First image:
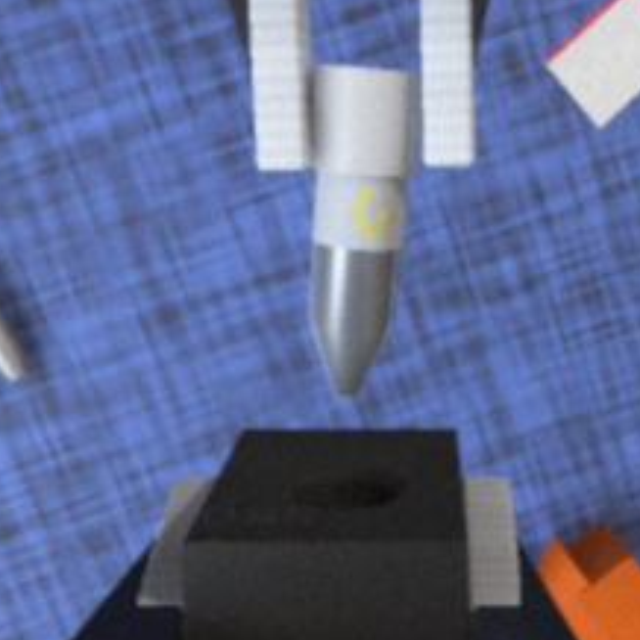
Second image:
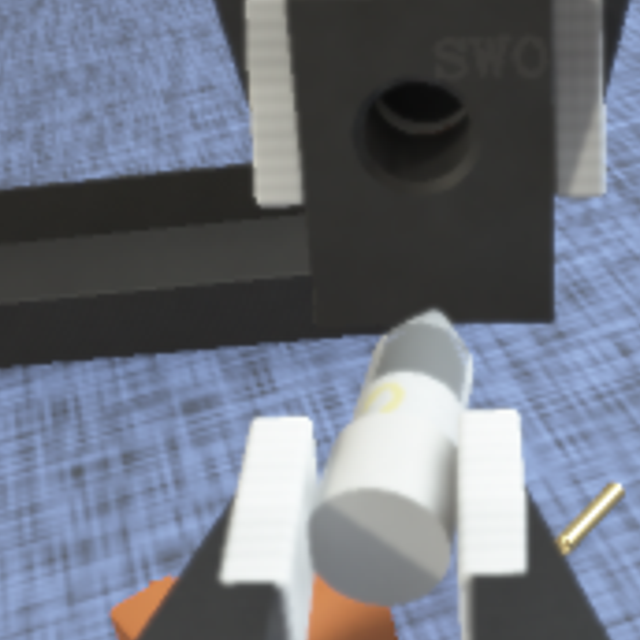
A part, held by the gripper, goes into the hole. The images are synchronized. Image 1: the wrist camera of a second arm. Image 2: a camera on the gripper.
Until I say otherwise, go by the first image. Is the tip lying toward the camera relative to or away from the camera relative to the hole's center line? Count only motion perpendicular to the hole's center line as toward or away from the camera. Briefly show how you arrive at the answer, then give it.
The first image: tip at [345, 399], hole at [344, 487]
The second image: tip at [434, 321], hole at [417, 136]
Let g be the gap along the axis, d the offset away from the first image's camera, and s the offset to the right in the first image
s ≈ 0.4 mm
In the first image it looks 12.9 mm out along the axis: 0.95 g + 0.32 d = 12.9
In the second image it looks 23.7 mm out along the axis: 0.4 g + 0.89 d + 0.21 s = 23.7
Solving: g = 5.5 mm, d = 24.1 mm
Answer: Away
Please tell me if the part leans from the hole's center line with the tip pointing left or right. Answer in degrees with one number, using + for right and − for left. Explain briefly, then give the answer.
Tip at [345, 399]
30 mm back along its center line: [361, 194]
If it were straight, that would be at [342, 193]
The difference has a component of 18.3 px right
At about 7.1 px/mm, that's 18.3 / 7.1 = 2.6 mm
Its rear end leans asin(2.6 / 30) = 5° that way, so its tip points left
Answer: -5
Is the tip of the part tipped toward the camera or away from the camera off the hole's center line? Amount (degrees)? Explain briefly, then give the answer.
If it were straight, the part would be seen about 76° from end-on
It's seen about 75° from end-on
Its rear end leans 76 - 75 = 1° toward the camera, so its tip points away from the camera
Answer: Away, 1°
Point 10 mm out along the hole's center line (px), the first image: [343, 412]
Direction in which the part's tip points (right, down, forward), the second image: [0.11, -0.46, 0.88]
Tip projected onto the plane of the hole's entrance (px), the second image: [435, 300]
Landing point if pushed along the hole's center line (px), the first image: [346, 435]
